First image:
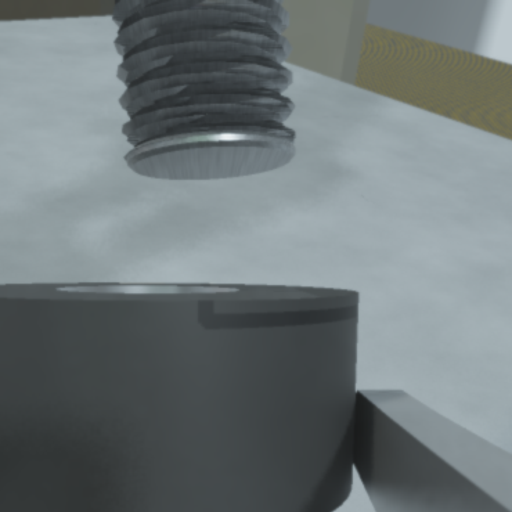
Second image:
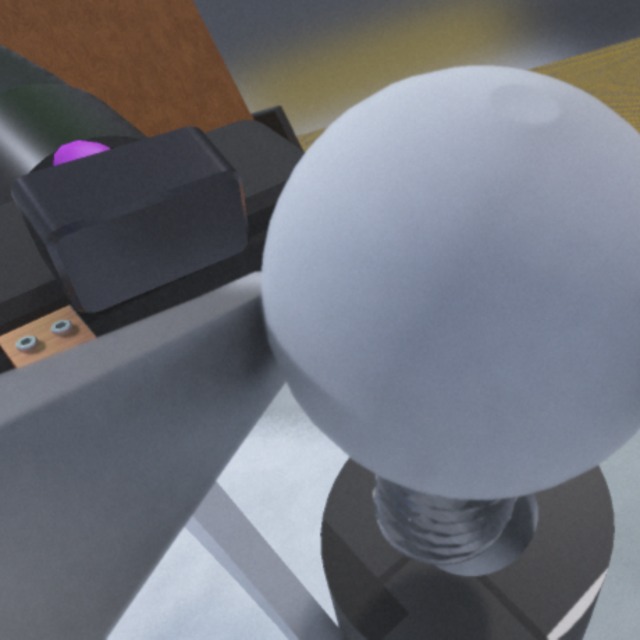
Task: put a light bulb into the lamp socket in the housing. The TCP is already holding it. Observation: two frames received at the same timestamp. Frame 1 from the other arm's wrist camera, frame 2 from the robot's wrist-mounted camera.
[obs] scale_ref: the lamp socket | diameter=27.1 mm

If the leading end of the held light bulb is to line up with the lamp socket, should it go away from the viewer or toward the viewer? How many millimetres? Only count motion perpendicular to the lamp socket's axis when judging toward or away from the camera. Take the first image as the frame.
0.7 mm toward
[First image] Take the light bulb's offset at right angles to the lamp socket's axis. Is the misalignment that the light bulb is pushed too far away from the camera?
Yes
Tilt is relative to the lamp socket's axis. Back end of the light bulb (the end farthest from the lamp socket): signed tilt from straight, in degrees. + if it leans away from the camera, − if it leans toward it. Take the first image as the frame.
4°
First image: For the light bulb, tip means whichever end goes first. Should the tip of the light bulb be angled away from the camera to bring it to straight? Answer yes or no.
yes
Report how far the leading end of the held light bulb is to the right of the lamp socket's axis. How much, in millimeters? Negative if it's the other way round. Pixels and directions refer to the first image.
9.4
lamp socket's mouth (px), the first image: (149, 289)
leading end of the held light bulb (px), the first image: (212, 165)
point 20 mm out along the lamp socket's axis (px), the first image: (147, 151)
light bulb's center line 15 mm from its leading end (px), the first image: (204, 60)
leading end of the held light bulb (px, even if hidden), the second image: (443, 501)
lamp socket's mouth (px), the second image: (474, 512)
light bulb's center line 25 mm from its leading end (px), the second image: (459, 425)
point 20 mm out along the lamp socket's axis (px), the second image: (477, 462)
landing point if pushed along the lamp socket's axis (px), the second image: (444, 546)
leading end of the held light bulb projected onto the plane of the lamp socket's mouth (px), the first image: (211, 289)
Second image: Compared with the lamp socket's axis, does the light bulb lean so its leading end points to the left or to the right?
left
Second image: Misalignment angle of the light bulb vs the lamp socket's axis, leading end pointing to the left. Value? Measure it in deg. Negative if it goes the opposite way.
6
